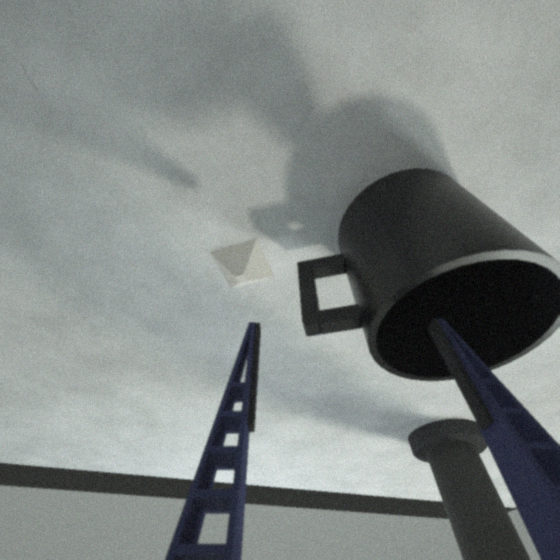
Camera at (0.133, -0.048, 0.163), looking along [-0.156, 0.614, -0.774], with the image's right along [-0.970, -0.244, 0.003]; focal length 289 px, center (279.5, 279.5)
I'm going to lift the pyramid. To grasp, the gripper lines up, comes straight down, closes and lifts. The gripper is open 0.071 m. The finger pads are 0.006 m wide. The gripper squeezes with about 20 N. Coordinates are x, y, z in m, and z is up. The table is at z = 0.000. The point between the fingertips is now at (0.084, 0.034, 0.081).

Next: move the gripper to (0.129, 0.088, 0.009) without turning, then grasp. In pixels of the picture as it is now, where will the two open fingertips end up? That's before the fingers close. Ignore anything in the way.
(187, 288) and (288, 287)

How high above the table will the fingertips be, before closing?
0.009 m

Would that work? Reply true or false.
false

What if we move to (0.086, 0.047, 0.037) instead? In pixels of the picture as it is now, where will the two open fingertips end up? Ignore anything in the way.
(256, 281) and (382, 279)

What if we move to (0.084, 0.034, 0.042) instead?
(264, 270) and (399, 267)
